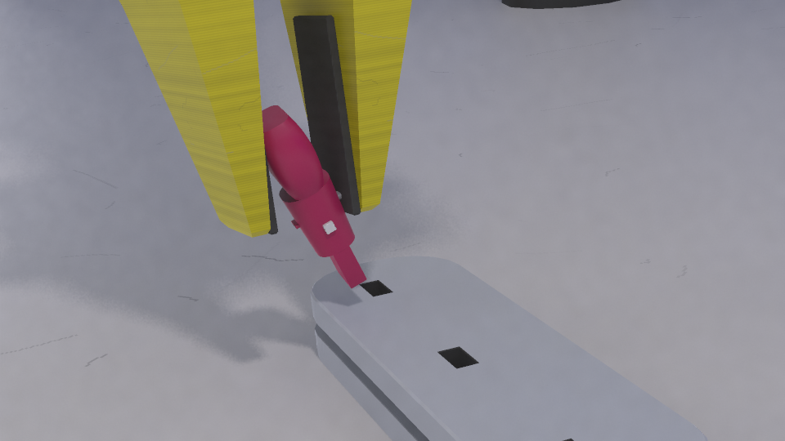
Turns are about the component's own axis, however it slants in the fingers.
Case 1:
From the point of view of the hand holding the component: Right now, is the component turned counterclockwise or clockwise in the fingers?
Clockwise
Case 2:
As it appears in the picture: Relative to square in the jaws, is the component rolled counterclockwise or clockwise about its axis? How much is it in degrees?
8 deg clockwise
